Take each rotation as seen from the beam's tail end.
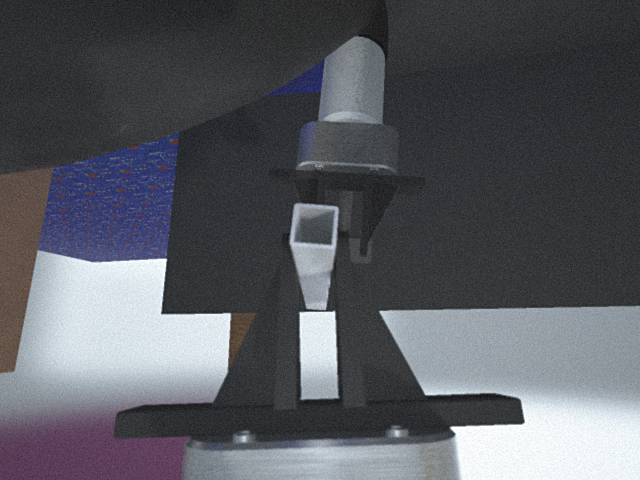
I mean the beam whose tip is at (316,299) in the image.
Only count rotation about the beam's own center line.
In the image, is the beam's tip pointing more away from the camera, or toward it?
Away
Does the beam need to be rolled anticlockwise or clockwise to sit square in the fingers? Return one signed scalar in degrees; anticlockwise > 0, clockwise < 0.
7
